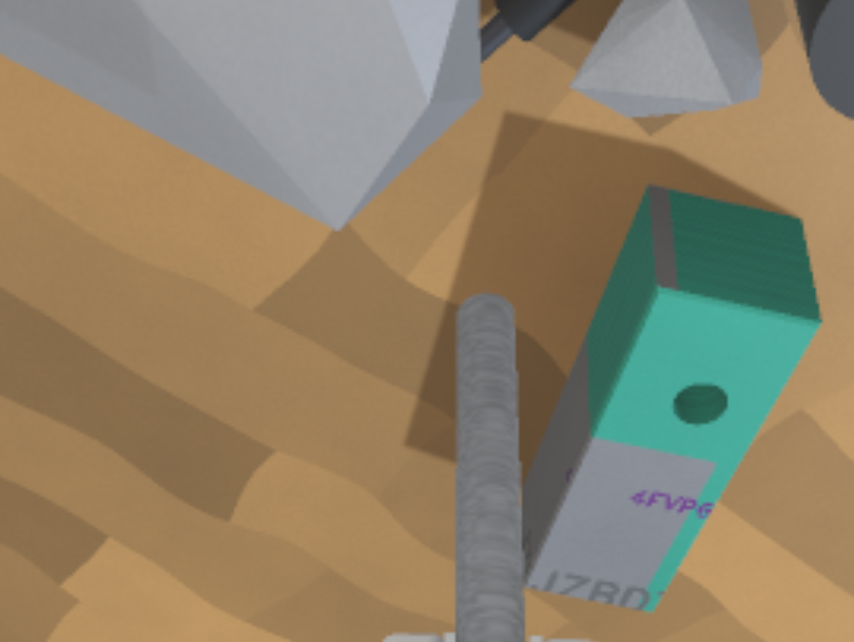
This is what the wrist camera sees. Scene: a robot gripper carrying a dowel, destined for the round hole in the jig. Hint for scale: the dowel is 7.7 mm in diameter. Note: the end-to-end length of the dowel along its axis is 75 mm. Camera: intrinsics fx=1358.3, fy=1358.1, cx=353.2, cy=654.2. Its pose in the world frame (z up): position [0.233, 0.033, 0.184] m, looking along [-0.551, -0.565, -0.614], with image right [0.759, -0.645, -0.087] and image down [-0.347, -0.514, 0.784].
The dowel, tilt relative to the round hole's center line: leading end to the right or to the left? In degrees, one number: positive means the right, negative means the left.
-2.1

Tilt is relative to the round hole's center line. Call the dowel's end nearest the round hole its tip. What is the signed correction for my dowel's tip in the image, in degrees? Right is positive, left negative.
2.1°

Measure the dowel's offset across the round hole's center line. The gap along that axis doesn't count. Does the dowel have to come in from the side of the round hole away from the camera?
No

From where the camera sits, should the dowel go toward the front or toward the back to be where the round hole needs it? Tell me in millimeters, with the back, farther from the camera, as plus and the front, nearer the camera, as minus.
+25 mm

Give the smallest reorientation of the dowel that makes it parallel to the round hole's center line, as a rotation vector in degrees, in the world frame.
[-1, -2, 0]

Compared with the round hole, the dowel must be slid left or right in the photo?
Right

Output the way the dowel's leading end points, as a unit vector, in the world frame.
[-0.03, 0.02, -1.00]
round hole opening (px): (700, 404)
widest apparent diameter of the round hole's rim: 56 px
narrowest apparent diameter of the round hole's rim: 40 px
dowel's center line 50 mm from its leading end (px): (489, 595)
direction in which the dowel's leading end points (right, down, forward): [0.05, -0.78, 0.62]
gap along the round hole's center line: 8 mm
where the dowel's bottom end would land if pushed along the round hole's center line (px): (487, 281)
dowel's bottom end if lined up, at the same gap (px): (704, 439)
